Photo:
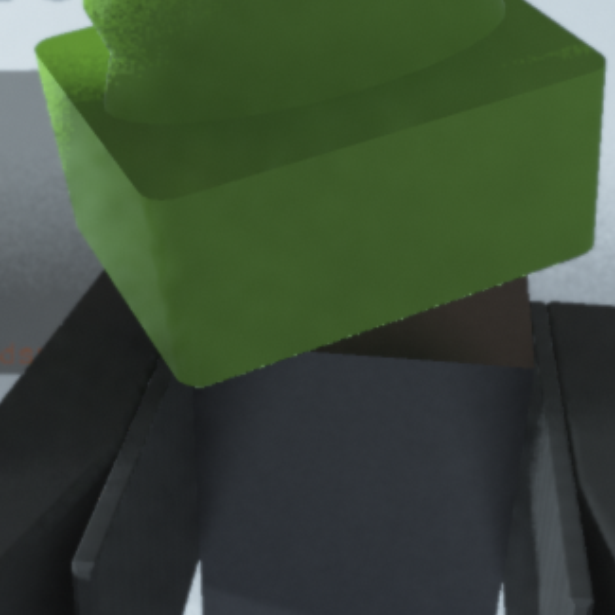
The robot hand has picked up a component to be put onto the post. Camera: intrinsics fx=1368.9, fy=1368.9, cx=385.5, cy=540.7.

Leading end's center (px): (328,234)
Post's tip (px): (369,293)
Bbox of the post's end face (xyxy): [190, 227, 534, 368]
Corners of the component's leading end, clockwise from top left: (70,219), (439,108), (604,251), (186,396)
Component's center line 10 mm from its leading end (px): (316,108)
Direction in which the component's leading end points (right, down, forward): [0.05, 0.70, 0.71]
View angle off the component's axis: 57°
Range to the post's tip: 11.1 cm
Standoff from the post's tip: 8 mm
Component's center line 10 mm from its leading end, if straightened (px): (333,102)
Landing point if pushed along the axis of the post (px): (325,324)
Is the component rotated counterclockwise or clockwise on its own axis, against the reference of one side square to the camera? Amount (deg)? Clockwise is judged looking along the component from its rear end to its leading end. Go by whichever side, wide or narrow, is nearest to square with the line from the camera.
Counterclockwise, 22°
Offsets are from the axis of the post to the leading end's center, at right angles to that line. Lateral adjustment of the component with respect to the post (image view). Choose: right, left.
Right
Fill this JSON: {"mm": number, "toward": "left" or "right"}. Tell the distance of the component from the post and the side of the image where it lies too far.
{"mm": 3, "toward": "left"}
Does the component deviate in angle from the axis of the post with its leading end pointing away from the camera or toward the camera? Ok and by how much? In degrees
Away, 5°
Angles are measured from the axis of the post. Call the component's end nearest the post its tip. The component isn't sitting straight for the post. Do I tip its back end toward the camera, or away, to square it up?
Away
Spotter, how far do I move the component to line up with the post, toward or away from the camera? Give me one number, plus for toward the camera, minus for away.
-5 mm
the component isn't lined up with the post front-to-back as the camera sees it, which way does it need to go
back, away from the camera
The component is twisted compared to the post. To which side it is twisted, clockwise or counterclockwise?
Counterclockwise
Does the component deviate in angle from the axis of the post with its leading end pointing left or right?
Right
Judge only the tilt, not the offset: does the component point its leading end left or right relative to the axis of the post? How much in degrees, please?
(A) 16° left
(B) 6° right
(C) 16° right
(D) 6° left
B
